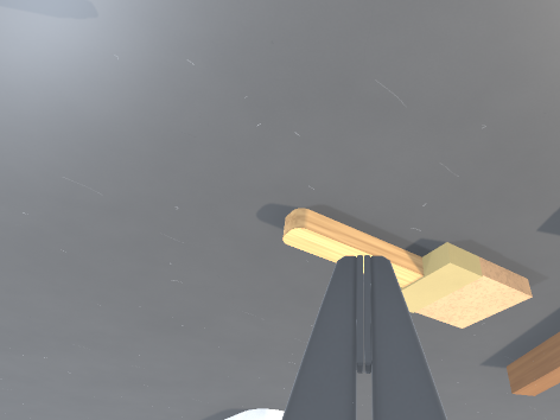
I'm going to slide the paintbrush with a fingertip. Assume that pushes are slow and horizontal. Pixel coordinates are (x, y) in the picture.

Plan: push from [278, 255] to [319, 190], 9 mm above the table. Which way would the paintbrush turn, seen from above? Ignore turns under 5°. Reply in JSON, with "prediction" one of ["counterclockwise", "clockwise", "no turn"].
{"prediction": "clockwise"}
